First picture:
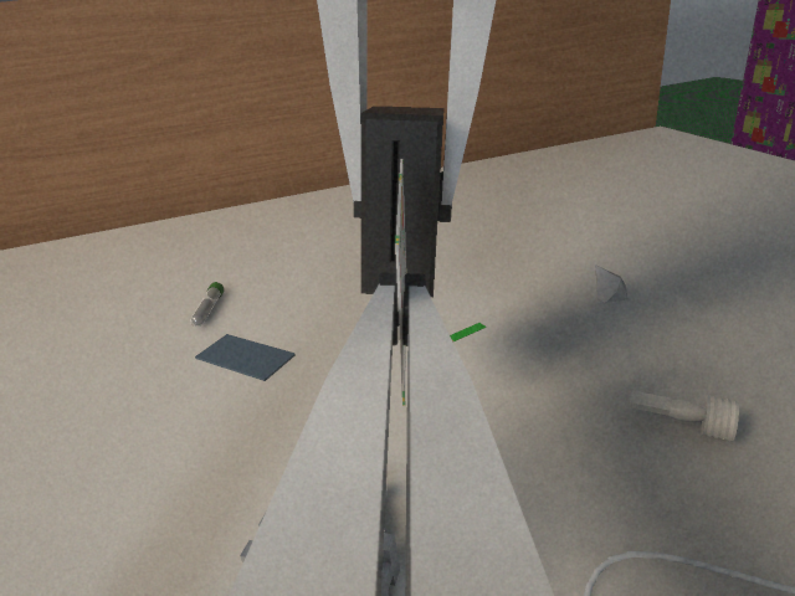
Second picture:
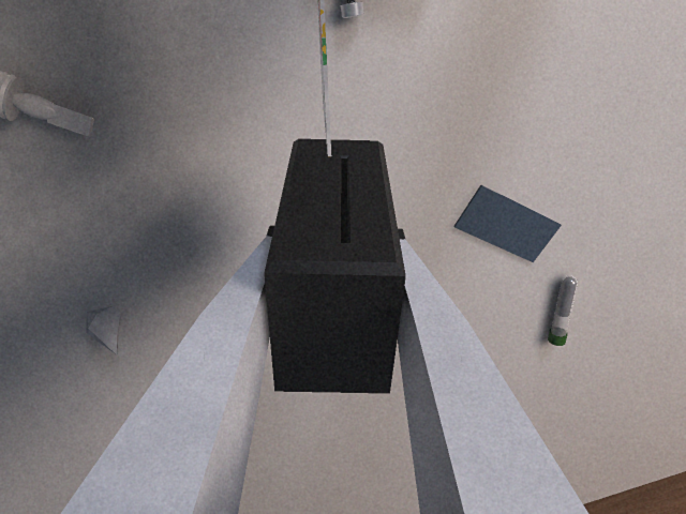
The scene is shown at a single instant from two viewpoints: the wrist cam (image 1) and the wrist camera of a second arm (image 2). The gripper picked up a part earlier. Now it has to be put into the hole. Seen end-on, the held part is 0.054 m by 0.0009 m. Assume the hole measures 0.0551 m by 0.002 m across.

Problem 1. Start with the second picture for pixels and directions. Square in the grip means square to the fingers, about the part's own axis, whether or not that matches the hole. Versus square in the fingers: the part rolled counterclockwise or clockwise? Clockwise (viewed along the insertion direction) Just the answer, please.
counterclockwise
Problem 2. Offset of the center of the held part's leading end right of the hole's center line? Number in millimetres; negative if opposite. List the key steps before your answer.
Tip at (326, 128), hole at (344, 192)
Gap along the axis ≈ 19.6 mm
Pushed straight in, it lands at (326, 187)
Its miss has a component of 18.3 px left
Scale that way ≈ 3.16 px/mm
Offset = 18.3 / 3.16 = 5.8 mm
Answer: -5.8
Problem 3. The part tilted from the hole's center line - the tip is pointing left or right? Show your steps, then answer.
Tip at (326, 128)
30 mm back along its center line: (320, 14)
If it were straight, that would be at (327, 15)
The difference has a component of 7.1 px left
At about 3.84 px/mm, that's 7.1 / 3.84 = 1.8 mm
Its back end leans asin(1.8 / 30) = 3° that way, so its tip points right
Answer: right
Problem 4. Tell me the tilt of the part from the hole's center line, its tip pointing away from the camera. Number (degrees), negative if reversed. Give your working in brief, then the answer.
Tip at (326, 128)
30 mm back along its center line: (320, 14)
If it were straight, that would be at (327, 15)
The difference has a component of 2.0 px away from the camera
At about 0.66 px/mm, that's 2.0 / 0.66 = 3.0 mm
Its back end leans asin(3.0 / 30) = 6° that way, so its tip points toward the camera
Answer: -6
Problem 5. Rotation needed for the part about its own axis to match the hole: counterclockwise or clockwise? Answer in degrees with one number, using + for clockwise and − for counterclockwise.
3
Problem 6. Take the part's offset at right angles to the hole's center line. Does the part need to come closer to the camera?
Yes.
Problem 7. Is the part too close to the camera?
No.
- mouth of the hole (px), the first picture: (394, 204)
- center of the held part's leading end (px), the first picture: (403, 222)
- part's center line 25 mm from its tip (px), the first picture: (403, 246)
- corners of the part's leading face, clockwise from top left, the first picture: (400, 162), (402, 162), (406, 277), (404, 277)
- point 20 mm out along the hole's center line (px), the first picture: (390, 215)
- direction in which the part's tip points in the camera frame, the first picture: [0.02, -0.48, 0.88]
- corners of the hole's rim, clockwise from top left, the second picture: (341, 156), (346, 157), (348, 240), (340, 240)
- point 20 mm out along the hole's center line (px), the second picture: (346, 131)
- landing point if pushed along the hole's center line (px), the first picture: (406, 211)
